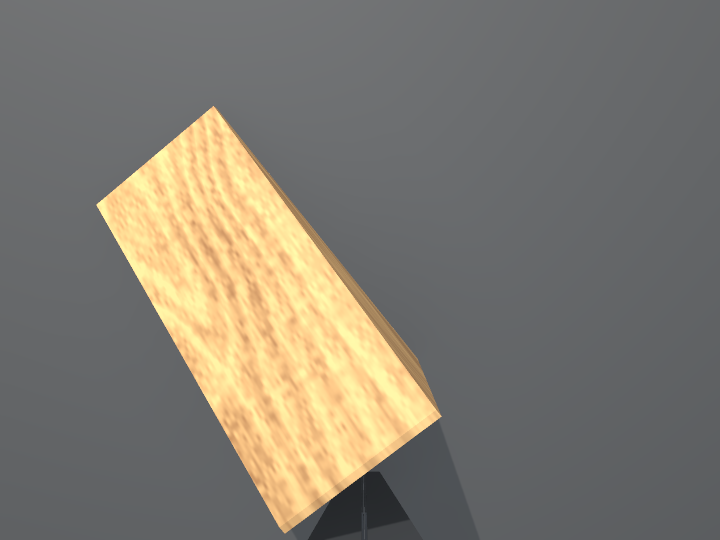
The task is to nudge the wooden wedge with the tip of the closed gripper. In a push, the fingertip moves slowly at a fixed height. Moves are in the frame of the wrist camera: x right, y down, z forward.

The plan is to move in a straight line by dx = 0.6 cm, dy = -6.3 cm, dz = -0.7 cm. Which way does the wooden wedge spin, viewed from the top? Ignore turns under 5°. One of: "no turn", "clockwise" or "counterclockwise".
counterclockwise

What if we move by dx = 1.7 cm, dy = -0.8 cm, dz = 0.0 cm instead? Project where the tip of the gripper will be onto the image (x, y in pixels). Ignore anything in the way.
(415, 460)
